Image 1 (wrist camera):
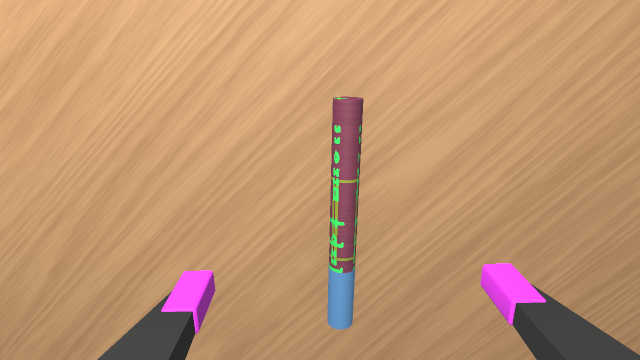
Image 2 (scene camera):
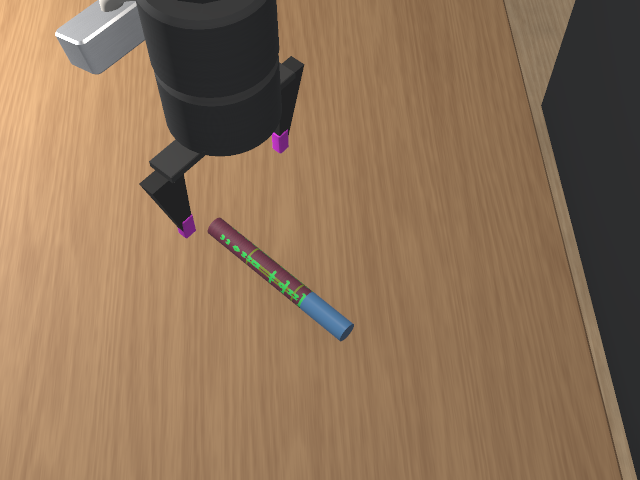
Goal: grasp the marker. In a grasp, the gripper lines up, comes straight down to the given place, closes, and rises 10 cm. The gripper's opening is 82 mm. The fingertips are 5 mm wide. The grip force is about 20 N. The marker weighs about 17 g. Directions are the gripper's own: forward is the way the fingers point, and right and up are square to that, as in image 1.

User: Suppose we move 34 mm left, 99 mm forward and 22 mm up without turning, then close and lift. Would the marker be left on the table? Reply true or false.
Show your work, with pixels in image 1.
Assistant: Open fingertips: (190, 141) and (344, 138)
Their height above the table: 10 mm
Way in: a finger hits the marker at (347, 147).
Answer: true

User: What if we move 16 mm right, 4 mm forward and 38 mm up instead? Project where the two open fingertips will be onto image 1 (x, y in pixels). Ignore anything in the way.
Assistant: (261, 157) and (546, 152)

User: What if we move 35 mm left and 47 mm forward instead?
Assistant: (158, 219) and (352, 215)
